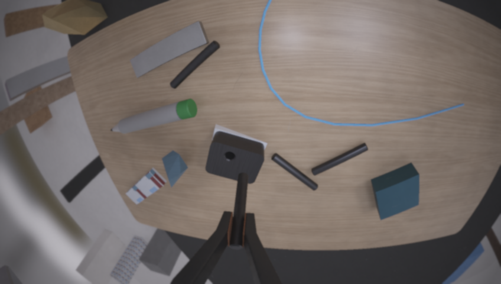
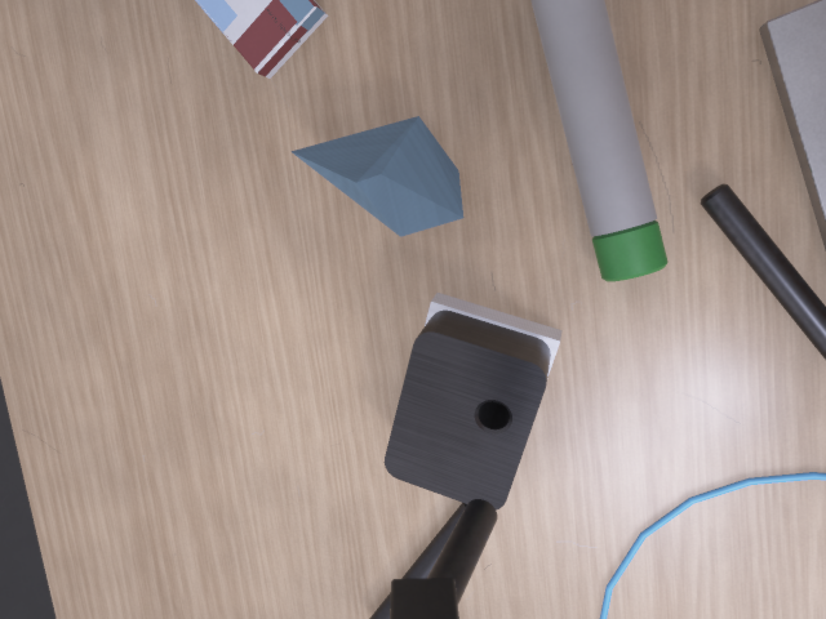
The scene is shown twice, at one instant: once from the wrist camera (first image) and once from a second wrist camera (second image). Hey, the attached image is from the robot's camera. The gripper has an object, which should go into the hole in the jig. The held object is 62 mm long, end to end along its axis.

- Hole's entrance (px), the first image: [229, 156]
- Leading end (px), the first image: [243, 175]
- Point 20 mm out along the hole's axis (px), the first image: [226, 170]
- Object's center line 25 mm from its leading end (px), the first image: [240, 201]
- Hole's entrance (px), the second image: [493, 417]
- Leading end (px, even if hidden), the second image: [482, 511]
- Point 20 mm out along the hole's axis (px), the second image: [482, 452]
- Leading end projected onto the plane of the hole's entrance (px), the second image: [495, 461]
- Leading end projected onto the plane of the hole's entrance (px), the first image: [245, 156]
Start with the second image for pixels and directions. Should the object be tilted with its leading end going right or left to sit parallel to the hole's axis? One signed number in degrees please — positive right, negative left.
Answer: -8
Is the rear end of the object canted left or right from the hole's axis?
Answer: Left
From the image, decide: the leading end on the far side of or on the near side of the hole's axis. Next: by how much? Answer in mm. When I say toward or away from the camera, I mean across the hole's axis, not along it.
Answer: 13.9 mm to the far side
